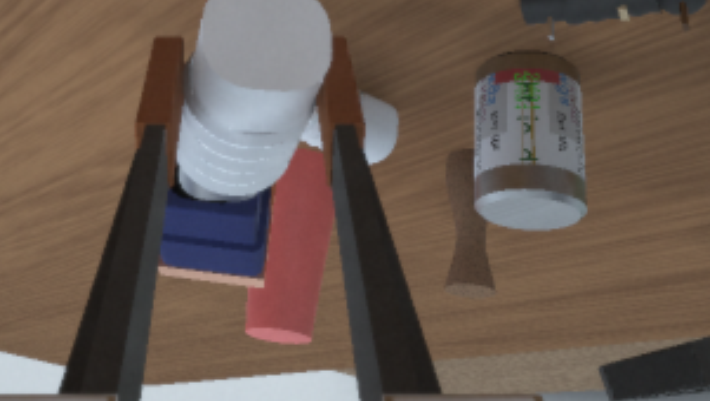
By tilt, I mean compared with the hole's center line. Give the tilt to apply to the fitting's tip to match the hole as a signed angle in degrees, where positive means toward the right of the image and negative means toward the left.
+10°

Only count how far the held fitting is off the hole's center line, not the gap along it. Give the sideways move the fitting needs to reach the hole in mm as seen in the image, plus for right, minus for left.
-3 mm

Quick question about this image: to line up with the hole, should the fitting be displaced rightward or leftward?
It should be displaced leftward.

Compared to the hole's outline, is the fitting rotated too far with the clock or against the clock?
against

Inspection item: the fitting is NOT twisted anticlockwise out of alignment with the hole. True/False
False

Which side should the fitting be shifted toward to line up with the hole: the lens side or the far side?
the far side

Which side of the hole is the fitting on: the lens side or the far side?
the lens side

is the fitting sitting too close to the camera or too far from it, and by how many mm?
too close to the camera, 2 mm

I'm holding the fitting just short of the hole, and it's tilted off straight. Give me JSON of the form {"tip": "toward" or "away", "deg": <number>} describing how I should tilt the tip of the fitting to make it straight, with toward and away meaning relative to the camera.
{"tip": "away", "deg": 2}

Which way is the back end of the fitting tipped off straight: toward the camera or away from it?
The back end is tipped away from the camera.

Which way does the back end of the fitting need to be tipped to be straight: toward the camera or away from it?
The back end needs to be tipped toward the camera.
